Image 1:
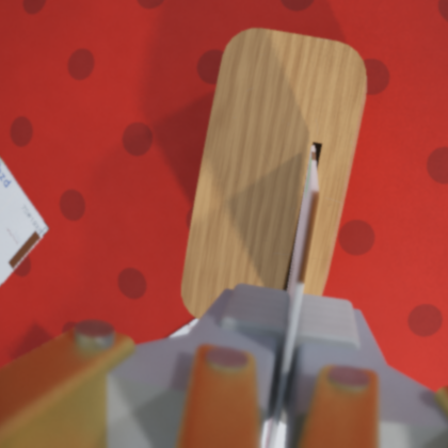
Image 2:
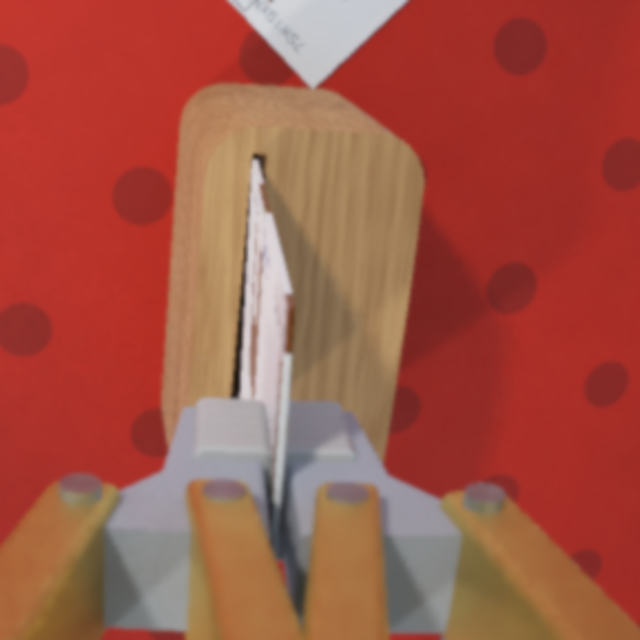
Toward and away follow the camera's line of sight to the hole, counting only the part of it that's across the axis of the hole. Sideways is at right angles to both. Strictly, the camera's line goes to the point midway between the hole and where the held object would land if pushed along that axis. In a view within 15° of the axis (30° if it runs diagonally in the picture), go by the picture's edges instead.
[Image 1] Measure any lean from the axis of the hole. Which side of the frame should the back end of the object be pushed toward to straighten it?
Left

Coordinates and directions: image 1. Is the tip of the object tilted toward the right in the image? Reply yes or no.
no

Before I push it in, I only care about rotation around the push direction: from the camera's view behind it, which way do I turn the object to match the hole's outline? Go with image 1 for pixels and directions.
Clockwise

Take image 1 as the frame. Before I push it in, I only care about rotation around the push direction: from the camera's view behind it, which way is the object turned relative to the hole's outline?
Counterclockwise

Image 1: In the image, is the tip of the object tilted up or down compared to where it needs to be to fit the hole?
up

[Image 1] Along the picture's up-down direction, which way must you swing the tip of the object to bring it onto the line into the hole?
Downward

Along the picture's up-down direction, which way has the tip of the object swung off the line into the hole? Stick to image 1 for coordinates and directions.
Upward
